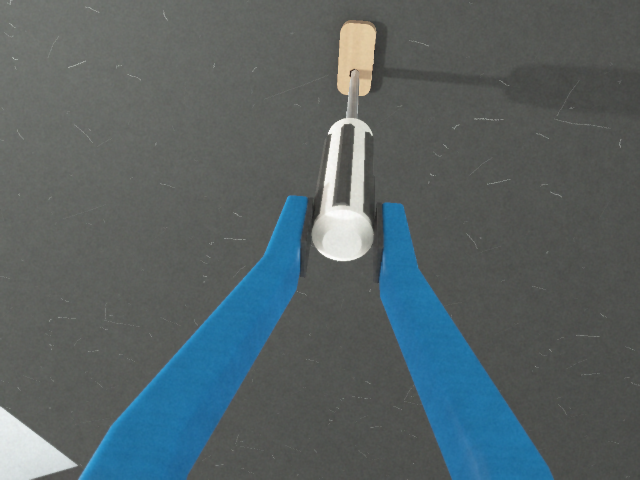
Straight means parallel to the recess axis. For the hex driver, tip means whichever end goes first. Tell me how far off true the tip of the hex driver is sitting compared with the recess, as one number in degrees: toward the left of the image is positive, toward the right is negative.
4°
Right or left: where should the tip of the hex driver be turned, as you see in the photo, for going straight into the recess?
right
